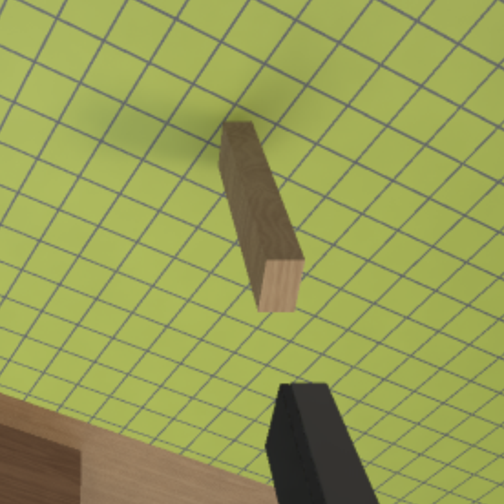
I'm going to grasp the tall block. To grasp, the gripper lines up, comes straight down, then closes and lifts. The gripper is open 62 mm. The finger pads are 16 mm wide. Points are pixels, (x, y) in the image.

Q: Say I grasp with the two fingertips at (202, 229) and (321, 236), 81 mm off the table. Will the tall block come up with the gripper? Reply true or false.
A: true
